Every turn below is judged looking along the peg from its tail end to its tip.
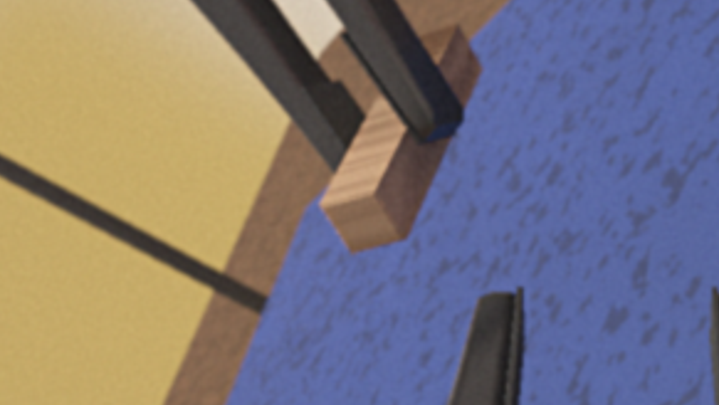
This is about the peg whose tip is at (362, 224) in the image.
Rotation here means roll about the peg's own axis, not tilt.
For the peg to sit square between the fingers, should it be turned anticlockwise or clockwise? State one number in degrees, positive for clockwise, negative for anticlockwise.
+31
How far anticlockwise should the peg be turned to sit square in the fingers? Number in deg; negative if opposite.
-31
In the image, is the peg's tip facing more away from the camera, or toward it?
toward
